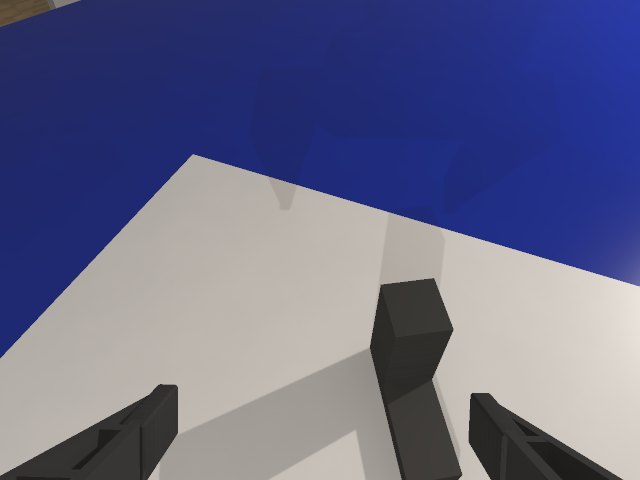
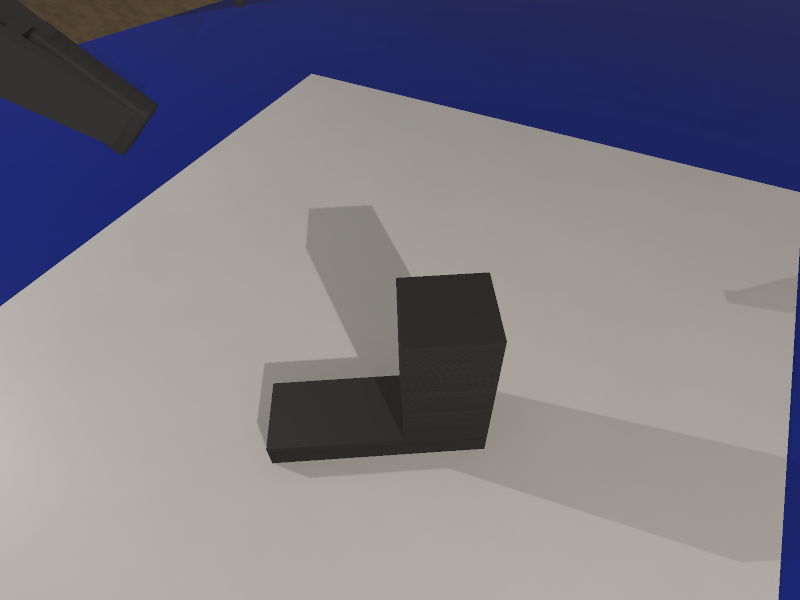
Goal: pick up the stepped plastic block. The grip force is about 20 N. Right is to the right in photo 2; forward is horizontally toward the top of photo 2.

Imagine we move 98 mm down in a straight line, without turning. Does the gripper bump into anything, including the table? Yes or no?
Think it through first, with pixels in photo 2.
Path of the gripper's tip: (208, 47) to (271, 271)
Height above the table: 130 mm to 32 mm
Nothing is in the way.
Answer: No
